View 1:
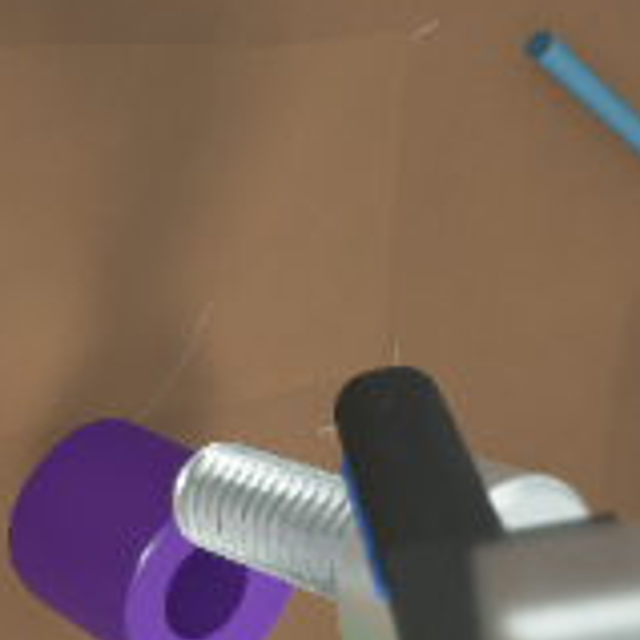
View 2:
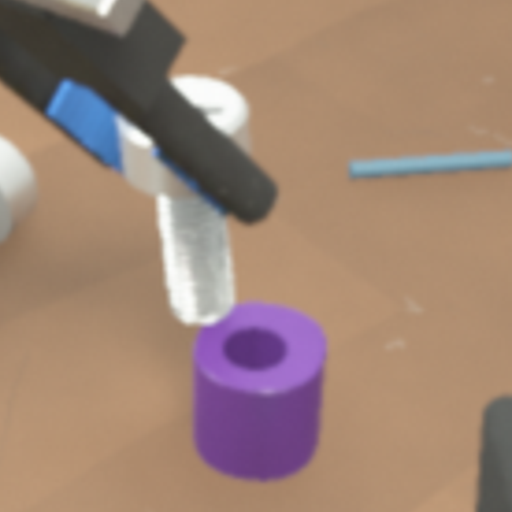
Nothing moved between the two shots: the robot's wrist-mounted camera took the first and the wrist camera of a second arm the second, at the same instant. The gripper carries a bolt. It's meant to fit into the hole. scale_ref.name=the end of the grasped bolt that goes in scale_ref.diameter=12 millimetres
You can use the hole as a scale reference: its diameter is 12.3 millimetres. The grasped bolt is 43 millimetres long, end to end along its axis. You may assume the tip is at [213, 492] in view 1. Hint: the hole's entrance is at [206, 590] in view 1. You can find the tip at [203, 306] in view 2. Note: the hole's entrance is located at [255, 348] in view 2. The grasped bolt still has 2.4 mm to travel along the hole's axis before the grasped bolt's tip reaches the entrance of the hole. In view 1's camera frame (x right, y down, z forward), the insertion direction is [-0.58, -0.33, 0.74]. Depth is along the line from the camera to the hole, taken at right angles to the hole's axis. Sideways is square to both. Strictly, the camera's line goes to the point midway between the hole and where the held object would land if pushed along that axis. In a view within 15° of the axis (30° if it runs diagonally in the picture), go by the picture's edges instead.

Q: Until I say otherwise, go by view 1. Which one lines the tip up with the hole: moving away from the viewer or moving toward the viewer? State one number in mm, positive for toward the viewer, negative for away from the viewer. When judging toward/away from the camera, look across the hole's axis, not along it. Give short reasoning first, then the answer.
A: View 1: tip at [213, 492], hole at [206, 590]
View 2: tip at [203, 306], hole at [255, 348]
Let g be the gap along the axis, d the offset away from view 1's camera, and s the offset downward in view 1
s ≈ -9.9 mm
In view 1 it looks -4.7 mm out along the axis: 0.74 g + 0.67 d + 0.03 s = -4.7
In view 2 it looks -10.2 mm across the axis (right is positive): 0.99 d + 0.1 s = -10.2
Solving: g = 2.5 mm, d = -9.3 mm
Answer: -9.3

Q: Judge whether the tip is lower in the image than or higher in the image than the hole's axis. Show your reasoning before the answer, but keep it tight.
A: Tip at [213, 492], hole at [206, 590]
Gap along the axis ≈ 2.4 mm
Pushed straight in, it lands at [199, 485]
Its miss has a component of 88.8 px toward the top of the picture
Scale that way ≈ 8.93 px/mm
Offset = 88.8 / 8.93 = 9.9 mm
Answer: higher

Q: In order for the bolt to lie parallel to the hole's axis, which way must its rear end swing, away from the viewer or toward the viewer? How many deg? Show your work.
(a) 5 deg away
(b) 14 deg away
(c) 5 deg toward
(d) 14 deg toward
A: Tip at [213, 492]
20 mm back along its center line: [340, 538]
If it were straight, that would be at [343, 558]
The difference has a component of 11.3 px toward the viewer
At about 6.41 px/mm, that's 11.3 / 6.41 = 1.8 mm
Its rear end leans asin(1.8 / 20) = 5° that way, so its tip points away from the viewer
Answer: a
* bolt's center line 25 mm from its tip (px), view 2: [191, 195]
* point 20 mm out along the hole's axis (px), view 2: [258, 266]
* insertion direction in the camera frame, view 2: [-0.06, 0.73, 0.68]
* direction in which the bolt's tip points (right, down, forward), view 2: [0.03, 0.78, 0.63]
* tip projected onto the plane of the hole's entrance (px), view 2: [203, 315]

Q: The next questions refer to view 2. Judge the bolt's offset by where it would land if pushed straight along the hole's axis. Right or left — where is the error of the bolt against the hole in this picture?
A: Left

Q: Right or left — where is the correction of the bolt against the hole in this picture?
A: Right

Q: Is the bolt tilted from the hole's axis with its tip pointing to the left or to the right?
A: right

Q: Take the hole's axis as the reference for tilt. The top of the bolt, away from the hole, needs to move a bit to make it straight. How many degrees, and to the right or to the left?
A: 5° to the right
